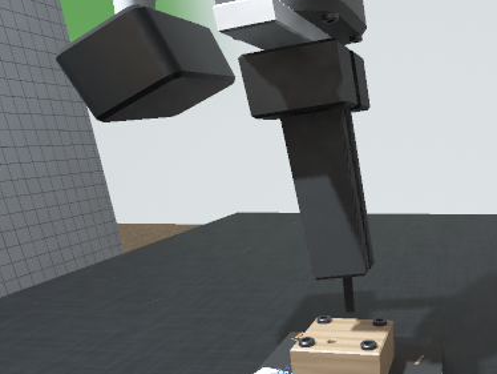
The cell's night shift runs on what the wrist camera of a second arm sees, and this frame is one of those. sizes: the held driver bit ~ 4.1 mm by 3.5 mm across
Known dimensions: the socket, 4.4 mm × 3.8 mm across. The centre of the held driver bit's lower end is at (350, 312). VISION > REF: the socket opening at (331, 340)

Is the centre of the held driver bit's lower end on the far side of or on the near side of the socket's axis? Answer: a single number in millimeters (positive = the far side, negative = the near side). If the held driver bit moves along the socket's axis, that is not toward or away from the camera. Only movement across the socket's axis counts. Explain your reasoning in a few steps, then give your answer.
Lower end at (350, 312), socket at (331, 340)
Gap along the axis ≈ 10.2 mm
Pushed straight in, it lands at (351, 333)
Its miss has a component of 5.6 px to the far side
Scale that way ≈ 0.93 px/mm
Offset = 5.6 / 0.93 = 6.0 mm
=> 6.0

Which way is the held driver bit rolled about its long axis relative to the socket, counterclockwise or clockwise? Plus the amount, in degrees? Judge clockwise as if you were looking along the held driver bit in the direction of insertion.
Can't tell exactly from this view: somewhere between 54° clockwise and 11° counterclockwise. A closer look or another angle would help.

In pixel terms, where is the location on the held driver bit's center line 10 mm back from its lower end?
(348, 290)

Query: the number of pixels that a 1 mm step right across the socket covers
2.4

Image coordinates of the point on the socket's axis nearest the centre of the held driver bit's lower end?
(330, 318)

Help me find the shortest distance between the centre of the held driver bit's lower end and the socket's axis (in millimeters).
10.5 mm
